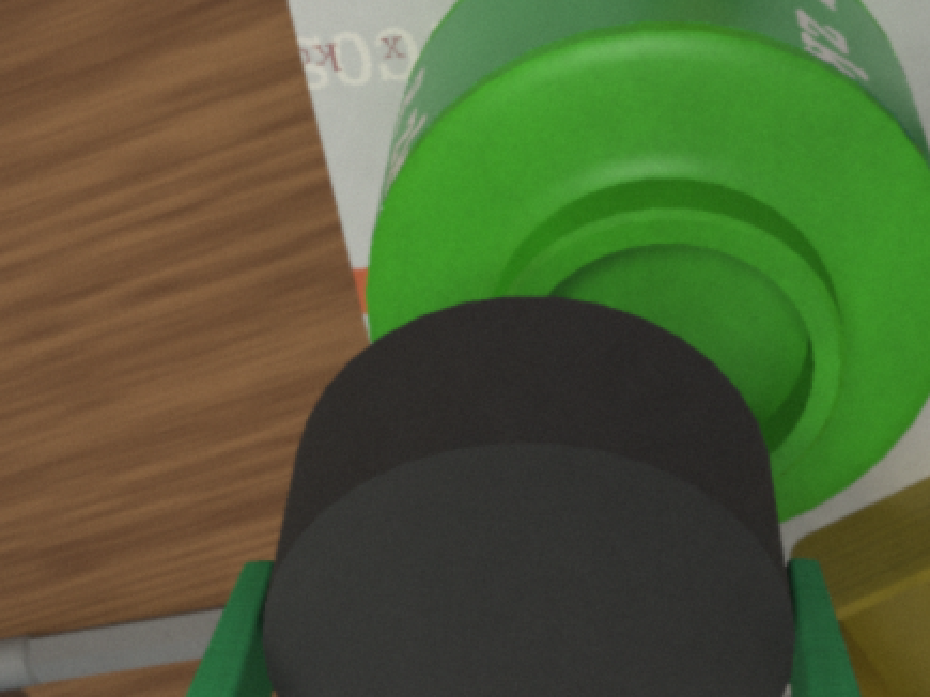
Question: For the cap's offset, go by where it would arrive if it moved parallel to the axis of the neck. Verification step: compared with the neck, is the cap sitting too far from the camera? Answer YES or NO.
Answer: NO
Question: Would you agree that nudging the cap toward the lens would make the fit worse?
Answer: Yes
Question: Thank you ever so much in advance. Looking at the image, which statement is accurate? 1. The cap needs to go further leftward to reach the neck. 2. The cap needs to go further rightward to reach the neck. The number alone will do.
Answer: 2
